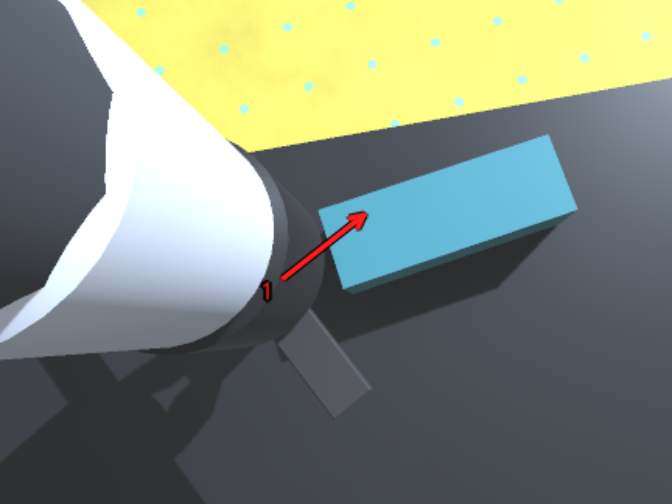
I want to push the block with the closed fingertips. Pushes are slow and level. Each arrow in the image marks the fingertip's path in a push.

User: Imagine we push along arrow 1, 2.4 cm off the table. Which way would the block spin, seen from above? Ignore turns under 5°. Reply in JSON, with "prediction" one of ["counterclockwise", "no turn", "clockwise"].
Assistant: {"prediction": "clockwise"}
